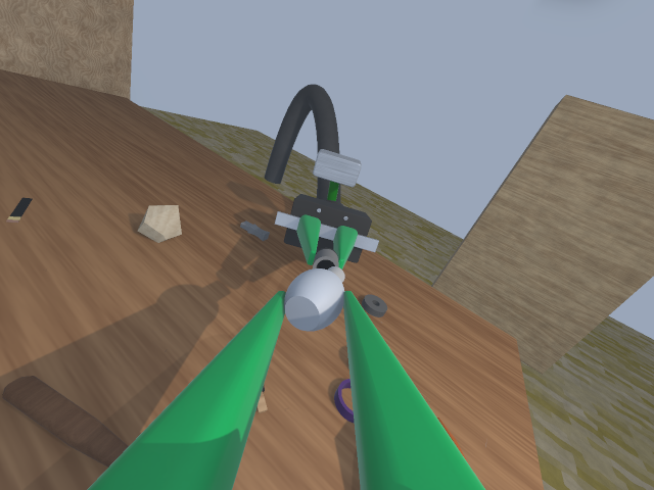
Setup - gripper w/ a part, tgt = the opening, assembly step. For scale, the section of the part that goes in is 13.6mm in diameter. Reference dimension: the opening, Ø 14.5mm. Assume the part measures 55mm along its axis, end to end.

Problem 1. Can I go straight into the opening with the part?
Not yet. Swing the part's tail end 20 degrees right, pivoting on its tip. Shift the part 7.4 mm left and 0.9 mm away from the camera. Then slide it straight in.
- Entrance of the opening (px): (325, 268)
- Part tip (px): (335, 275)
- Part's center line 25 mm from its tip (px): (322, 289)
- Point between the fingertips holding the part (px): (314, 299)
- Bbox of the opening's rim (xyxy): [316, 259, 335, 277]
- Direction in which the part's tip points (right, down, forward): [0.35, -0.26, 0.90]
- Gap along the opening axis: 14.7 mm
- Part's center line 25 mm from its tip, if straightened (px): (336, 290)
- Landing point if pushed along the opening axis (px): (335, 267)
